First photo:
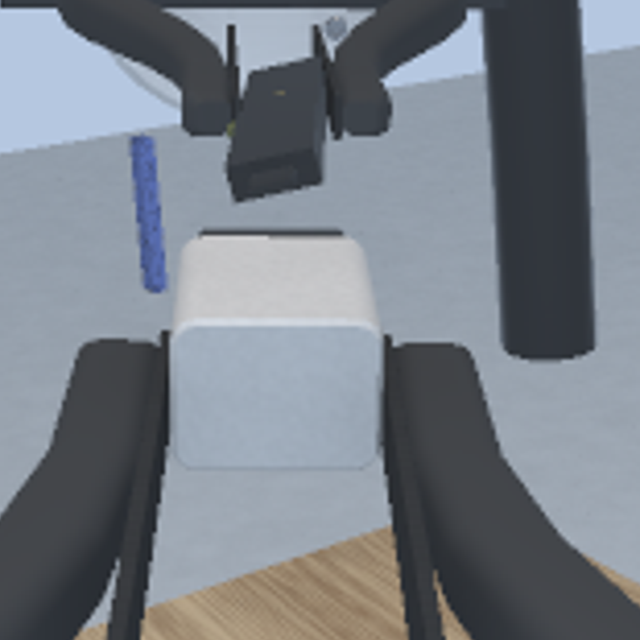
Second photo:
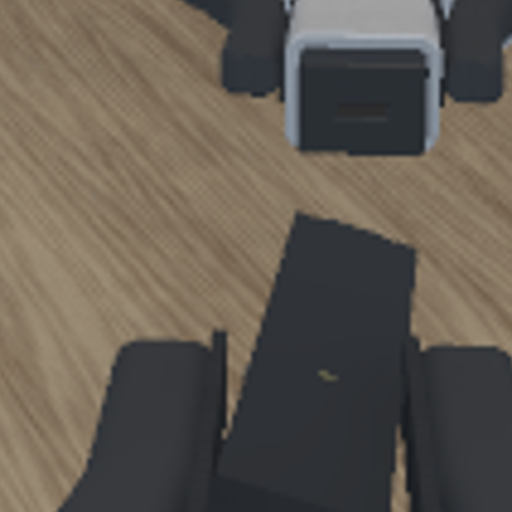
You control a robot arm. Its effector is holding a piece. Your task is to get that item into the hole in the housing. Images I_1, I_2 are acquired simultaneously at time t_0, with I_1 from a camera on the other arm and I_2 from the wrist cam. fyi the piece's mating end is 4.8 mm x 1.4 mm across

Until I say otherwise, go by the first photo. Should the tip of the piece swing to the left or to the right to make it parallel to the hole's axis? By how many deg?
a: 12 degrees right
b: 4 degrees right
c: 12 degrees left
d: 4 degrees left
b
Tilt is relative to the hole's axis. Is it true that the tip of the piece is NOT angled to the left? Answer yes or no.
no
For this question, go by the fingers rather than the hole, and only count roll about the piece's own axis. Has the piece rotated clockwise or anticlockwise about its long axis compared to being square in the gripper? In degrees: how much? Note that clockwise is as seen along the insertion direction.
Clockwise, 15 degrees
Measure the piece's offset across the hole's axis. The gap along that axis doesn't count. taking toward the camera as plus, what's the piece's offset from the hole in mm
-2 mm
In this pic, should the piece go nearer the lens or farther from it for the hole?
Nearer
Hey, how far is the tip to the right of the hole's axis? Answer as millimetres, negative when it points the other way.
0
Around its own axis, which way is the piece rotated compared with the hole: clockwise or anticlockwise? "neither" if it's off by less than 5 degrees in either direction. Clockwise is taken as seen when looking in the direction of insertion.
Clockwise
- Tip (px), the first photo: [271, 189]
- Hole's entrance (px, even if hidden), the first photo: [271, 277]
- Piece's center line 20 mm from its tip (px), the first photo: [279, 136]
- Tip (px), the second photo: [353, 233]
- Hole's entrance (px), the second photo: [362, 110]
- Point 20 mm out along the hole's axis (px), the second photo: [361, 176]
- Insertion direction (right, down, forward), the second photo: [0.02, -0.30, 0.95]
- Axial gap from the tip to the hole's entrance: 30 mm
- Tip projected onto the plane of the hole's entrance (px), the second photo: [356, 126]
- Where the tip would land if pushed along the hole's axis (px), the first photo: [277, 294]
